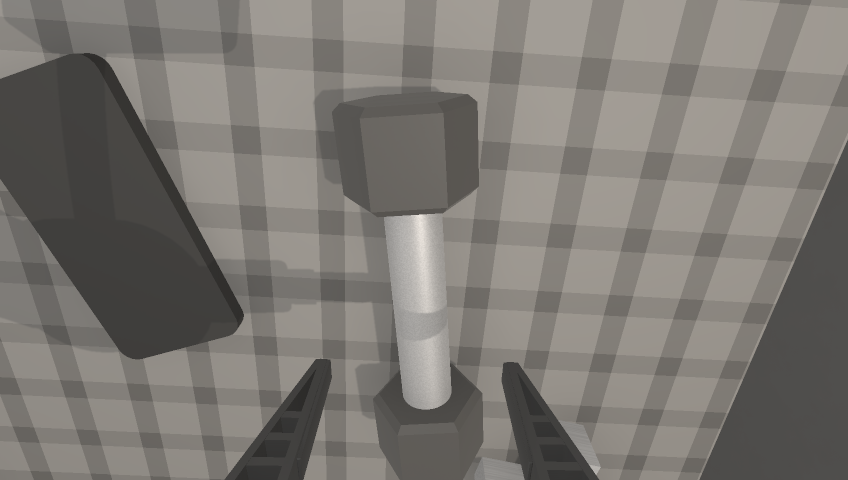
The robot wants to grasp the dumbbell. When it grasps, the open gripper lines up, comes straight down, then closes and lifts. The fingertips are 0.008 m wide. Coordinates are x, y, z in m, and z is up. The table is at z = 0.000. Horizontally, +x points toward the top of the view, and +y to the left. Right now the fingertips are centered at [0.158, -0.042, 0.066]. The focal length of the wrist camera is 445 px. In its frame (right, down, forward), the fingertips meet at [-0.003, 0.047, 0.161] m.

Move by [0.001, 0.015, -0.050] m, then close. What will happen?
It's held firmly, and lifts cleanly.

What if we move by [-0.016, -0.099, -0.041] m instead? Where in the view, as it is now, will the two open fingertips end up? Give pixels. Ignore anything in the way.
[566, 337] and [700, 340]

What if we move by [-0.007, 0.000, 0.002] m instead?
[332, 387] and [501, 390]

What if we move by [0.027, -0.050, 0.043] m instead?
[491, 394] and [739, 399]

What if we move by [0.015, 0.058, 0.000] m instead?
[160, 333] and [338, 336]
